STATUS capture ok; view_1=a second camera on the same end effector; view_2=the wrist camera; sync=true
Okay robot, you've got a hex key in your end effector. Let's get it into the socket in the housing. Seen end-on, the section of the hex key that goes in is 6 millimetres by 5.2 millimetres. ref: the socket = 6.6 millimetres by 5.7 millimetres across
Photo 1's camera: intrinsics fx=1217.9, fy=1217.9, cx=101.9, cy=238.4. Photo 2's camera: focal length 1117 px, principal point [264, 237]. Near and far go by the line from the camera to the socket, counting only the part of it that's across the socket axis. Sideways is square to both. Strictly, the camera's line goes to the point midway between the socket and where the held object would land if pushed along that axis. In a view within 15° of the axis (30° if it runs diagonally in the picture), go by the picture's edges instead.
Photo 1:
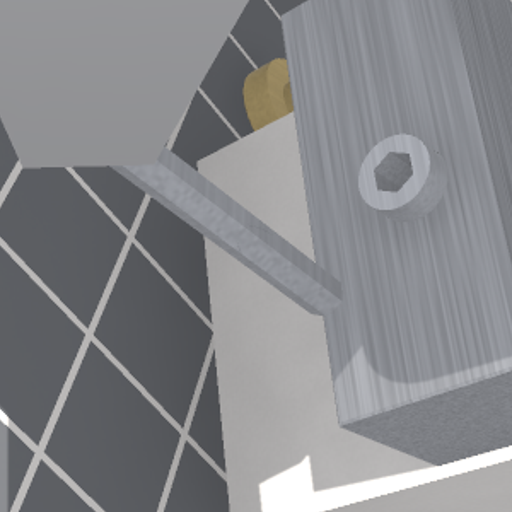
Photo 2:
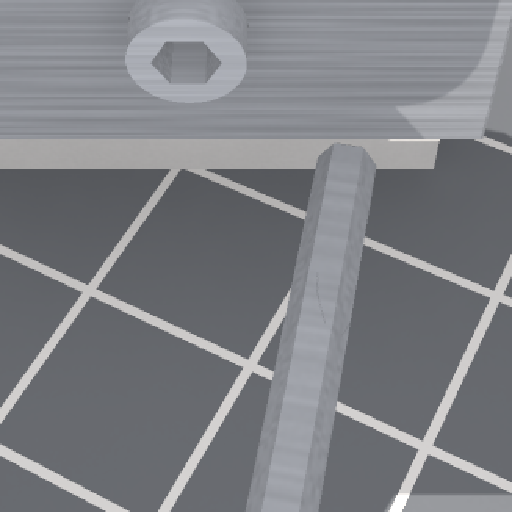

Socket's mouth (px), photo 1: [393, 171]
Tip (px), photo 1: [327, 299]
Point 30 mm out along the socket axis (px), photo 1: [262, 83]
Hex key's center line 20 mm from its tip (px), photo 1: [234, 229]
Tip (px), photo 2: [347, 158]
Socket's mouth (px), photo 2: [186, 63]
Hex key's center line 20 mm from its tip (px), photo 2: [315, 329]
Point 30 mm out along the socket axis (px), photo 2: [171, 348]
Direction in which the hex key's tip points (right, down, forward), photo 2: [0.19, -0.82, 0.54]
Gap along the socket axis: 2 mm
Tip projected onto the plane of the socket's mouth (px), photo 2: [347, 146]
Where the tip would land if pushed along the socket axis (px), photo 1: [334, 303]

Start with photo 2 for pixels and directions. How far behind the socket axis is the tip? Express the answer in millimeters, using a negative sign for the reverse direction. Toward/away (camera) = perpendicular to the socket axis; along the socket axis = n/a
12

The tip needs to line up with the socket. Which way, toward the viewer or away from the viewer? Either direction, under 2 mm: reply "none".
Toward

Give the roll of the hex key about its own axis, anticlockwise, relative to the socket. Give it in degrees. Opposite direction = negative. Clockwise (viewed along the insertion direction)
0

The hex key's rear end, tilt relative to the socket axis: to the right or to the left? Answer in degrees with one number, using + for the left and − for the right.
11

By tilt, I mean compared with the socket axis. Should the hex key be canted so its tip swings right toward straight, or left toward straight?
Left
